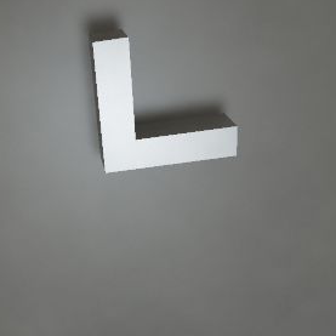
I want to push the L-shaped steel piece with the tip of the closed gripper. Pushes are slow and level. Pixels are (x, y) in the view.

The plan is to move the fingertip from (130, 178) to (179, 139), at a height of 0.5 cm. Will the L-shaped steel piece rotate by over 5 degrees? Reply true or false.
true
